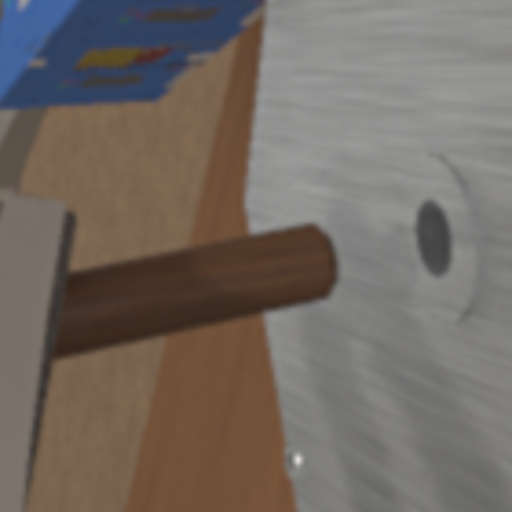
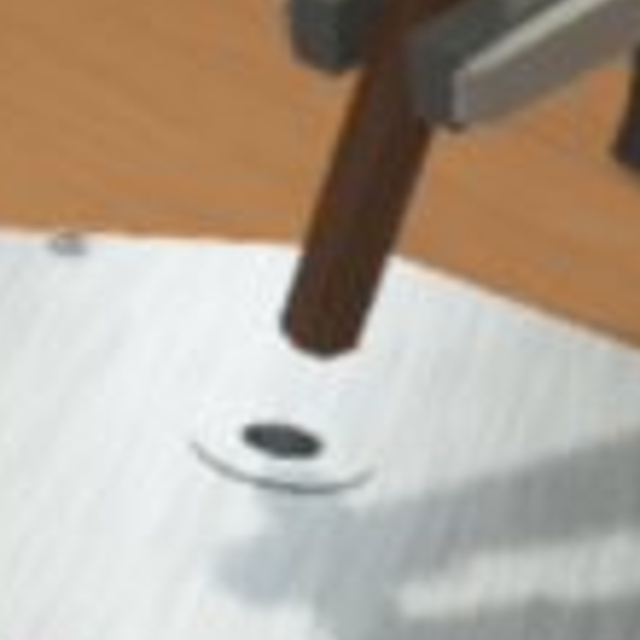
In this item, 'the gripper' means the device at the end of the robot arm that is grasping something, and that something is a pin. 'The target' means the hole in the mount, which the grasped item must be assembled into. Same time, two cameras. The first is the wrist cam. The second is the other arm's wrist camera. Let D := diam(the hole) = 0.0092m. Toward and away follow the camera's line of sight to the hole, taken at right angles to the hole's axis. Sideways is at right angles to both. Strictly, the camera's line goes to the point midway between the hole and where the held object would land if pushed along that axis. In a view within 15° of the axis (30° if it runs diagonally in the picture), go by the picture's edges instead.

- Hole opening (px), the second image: (282, 440)
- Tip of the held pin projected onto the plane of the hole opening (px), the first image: (425, 247)
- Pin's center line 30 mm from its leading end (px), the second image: (397, 100)

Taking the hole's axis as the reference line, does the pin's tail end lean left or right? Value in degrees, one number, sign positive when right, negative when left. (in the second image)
6

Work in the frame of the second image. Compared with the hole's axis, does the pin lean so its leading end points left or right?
Left
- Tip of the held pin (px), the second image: (314, 344)
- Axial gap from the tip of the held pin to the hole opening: 13.4 mm
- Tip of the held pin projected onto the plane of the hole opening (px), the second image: (291, 452)
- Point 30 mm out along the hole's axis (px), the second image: (333, 192)

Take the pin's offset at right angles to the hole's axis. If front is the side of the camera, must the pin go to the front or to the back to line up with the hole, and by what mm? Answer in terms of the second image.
To the back, 2.5 mm.
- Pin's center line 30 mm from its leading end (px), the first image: (88, 310)
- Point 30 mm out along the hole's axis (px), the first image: (207, 261)

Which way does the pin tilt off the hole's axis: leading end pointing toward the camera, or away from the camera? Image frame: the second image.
Away
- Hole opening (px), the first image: (433, 238)
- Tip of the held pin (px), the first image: (329, 258)

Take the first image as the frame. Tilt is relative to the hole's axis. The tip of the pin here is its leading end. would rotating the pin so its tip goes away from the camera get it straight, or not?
yes

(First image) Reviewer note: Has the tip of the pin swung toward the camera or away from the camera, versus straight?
The tip has swung 5° toward the camera.
